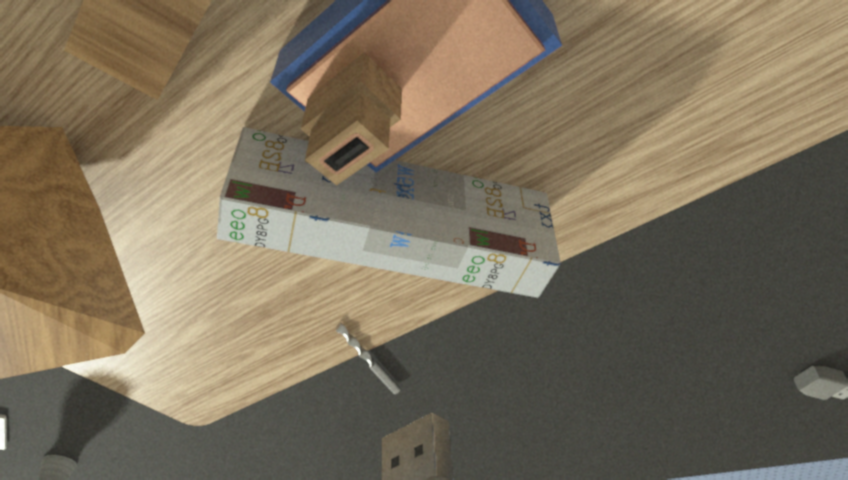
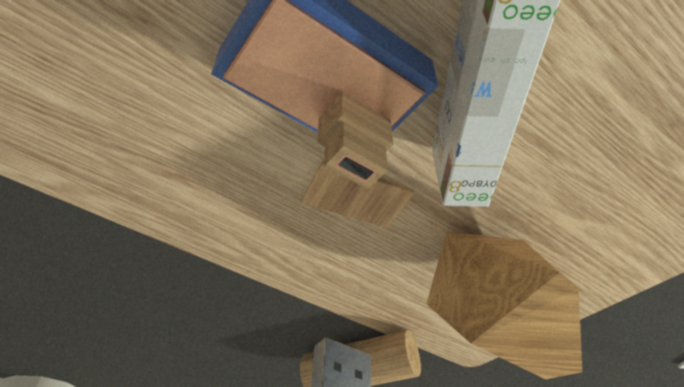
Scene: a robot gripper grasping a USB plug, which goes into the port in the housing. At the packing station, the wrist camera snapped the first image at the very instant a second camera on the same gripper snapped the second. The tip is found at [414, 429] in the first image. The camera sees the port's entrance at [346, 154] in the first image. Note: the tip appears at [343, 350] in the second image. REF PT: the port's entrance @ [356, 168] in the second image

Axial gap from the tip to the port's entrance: 76 mm
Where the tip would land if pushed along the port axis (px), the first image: [417, 153]
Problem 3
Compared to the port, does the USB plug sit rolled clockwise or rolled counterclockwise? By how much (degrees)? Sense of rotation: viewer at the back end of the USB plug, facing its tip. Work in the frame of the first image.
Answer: 2 deg counterclockwise
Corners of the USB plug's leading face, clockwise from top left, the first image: [380, 437], [432, 411], [449, 420], [398, 446]
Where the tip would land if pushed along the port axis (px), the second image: [342, 128]
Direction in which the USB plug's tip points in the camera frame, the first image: [-0.05, -0.70, 0.71]
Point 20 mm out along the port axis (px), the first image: [339, 207]
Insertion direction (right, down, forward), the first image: [0.00, -0.72, 0.69]
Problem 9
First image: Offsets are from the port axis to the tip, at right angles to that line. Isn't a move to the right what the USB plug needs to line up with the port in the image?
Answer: No
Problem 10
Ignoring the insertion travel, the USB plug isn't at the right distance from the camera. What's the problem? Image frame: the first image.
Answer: It's too close to the camera.
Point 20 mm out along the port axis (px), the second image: [357, 211]
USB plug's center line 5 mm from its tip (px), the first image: [416, 456]
